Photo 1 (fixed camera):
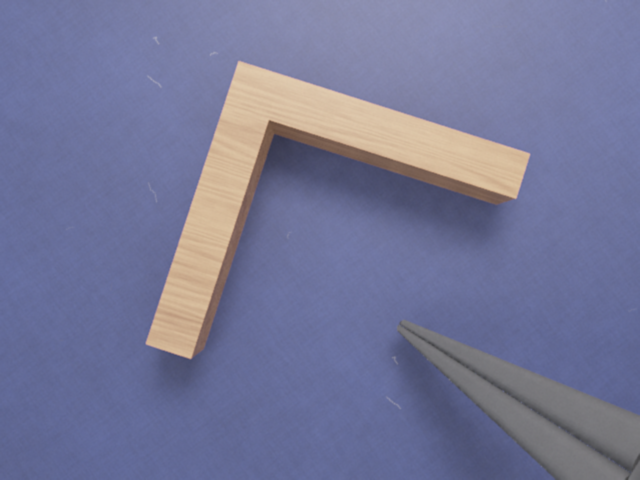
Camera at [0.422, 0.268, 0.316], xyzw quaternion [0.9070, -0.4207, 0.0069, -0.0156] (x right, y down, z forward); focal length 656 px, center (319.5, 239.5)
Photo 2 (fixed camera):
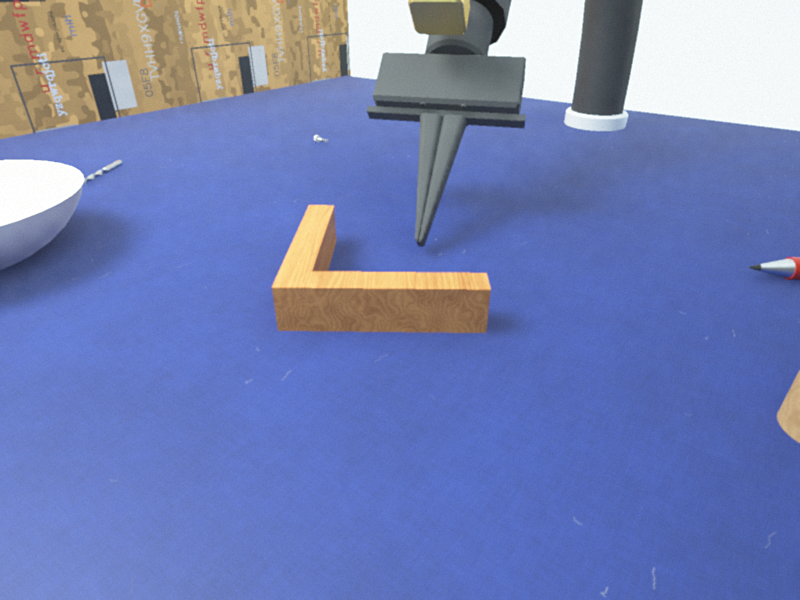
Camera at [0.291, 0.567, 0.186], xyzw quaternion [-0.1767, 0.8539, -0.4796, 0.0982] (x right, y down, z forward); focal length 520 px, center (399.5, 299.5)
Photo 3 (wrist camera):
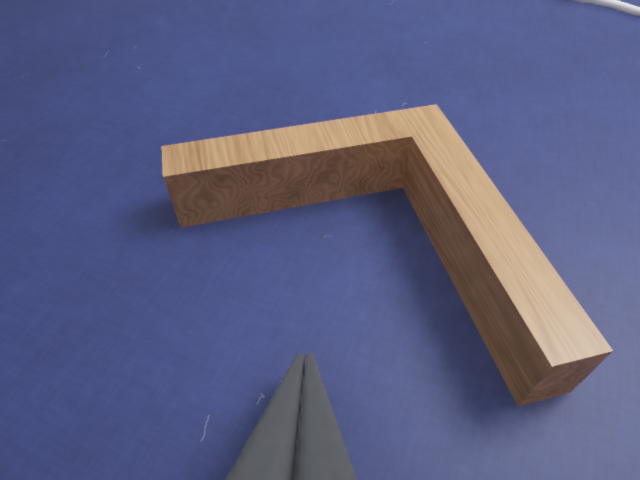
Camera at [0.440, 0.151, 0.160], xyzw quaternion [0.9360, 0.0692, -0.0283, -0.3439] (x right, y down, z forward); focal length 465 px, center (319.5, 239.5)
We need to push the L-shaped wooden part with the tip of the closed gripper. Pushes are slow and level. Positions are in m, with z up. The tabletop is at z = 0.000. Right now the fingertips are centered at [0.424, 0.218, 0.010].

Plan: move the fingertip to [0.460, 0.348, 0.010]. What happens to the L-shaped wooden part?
It slides along with almost no turn.

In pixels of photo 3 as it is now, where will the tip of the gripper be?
[417, 144]

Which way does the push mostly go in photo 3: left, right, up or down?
up

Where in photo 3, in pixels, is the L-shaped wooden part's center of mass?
[383, 200]

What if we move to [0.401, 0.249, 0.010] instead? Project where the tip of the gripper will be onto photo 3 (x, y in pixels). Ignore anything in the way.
[259, 288]
